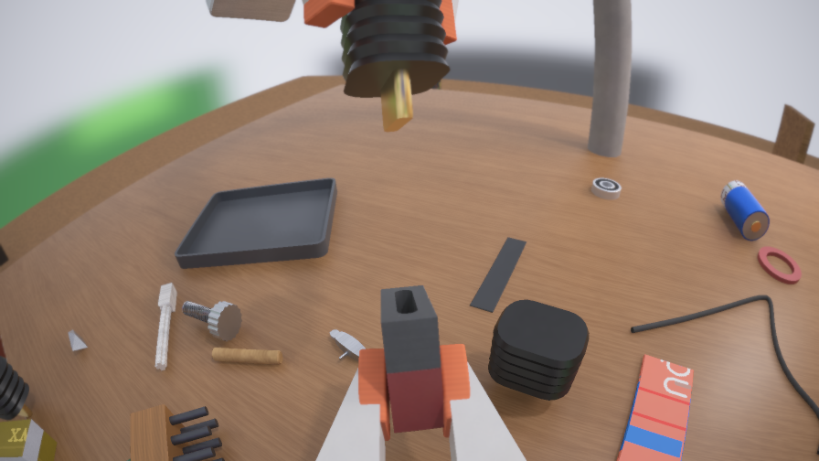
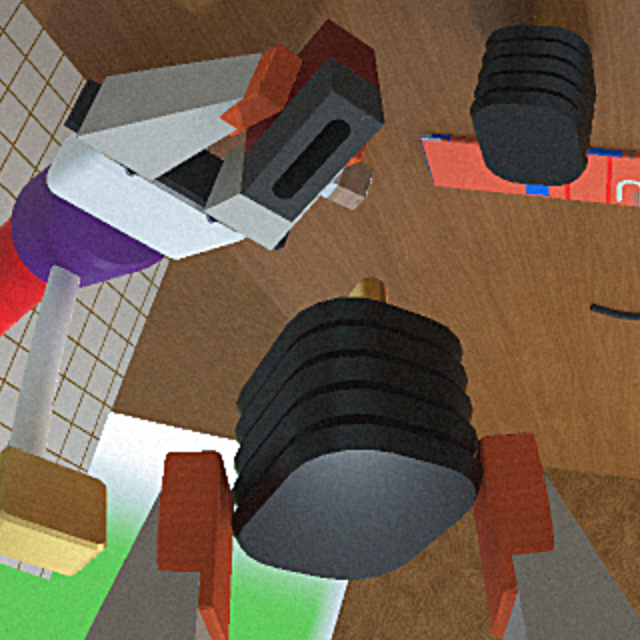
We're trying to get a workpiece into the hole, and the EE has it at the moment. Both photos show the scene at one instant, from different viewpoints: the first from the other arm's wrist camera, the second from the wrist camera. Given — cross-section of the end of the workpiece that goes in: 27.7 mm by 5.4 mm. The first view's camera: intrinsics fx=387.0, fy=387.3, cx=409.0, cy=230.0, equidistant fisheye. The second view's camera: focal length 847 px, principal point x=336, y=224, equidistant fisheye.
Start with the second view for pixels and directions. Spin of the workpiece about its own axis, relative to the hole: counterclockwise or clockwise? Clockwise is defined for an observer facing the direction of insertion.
counterclockwise
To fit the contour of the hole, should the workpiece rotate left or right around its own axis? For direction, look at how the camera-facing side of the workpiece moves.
right
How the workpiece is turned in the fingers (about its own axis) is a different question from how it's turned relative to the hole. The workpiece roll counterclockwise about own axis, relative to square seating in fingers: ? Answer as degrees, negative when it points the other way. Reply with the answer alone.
-30
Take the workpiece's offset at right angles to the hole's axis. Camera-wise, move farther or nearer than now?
Farther
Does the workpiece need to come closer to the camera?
No.
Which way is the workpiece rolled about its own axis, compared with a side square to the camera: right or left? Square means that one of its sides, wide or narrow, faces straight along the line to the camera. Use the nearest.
right
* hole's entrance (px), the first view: x=405, y=300
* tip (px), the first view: x=397, y=125
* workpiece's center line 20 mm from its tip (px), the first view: x=392, y=69
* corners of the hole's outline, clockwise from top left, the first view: x=394, y=291, x=411, y=289, x=418, y=312, x=397, y=314
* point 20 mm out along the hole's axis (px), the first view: x=399, y=241
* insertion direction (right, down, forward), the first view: [0.09, 0.99, 0.10]
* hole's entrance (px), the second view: x=310, y=160
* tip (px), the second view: x=343, y=322
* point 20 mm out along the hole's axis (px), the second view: x=311, y=210
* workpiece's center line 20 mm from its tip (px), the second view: x=347, y=403
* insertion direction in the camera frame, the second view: [-0.03, -0.64, 0.77]
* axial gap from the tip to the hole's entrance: 58.6 mm
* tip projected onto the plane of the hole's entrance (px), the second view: x=334, y=149
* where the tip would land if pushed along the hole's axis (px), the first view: x=412, y=295
